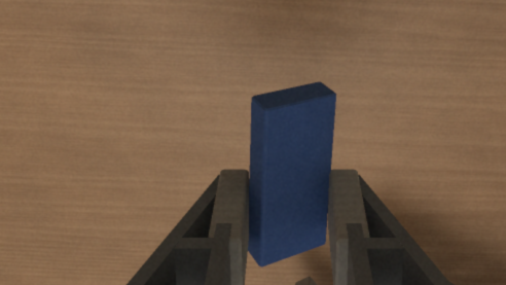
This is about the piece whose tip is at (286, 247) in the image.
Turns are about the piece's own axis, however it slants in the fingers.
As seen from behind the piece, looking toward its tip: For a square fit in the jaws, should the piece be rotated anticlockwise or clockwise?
clockwise
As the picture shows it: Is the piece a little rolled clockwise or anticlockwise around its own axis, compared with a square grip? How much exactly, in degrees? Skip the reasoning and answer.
30° anticlockwise
